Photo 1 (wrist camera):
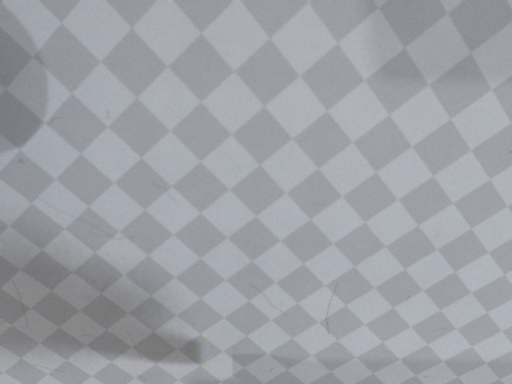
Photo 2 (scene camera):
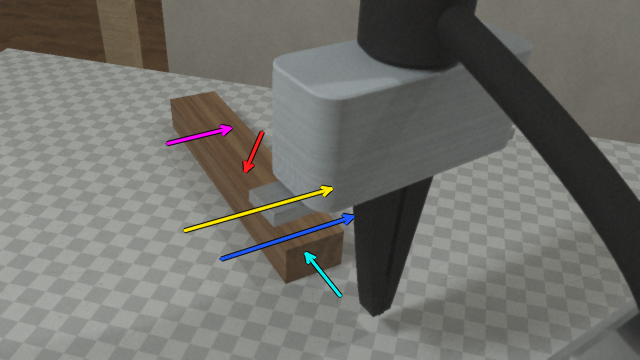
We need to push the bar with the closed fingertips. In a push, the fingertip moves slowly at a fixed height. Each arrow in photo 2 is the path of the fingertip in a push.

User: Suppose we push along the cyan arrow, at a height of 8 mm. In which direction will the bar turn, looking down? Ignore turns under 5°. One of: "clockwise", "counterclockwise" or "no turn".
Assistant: no turn
